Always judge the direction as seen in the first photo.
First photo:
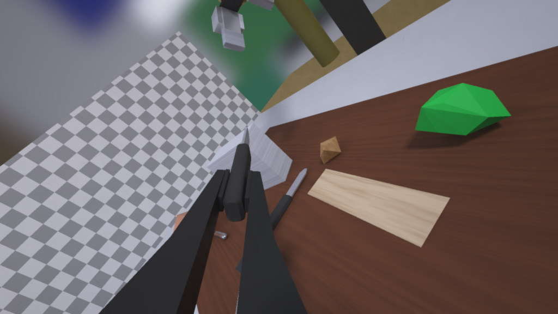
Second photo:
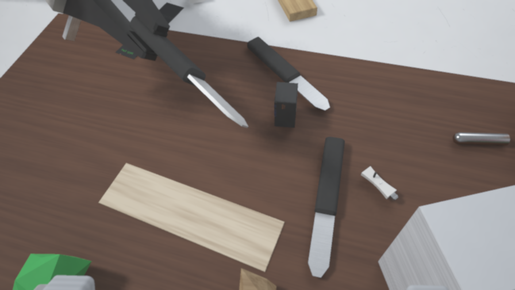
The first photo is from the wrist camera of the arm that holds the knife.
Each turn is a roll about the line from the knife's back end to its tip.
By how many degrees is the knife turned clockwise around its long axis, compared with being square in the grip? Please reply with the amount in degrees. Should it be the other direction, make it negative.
-11
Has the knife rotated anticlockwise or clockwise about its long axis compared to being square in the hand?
anticlockwise
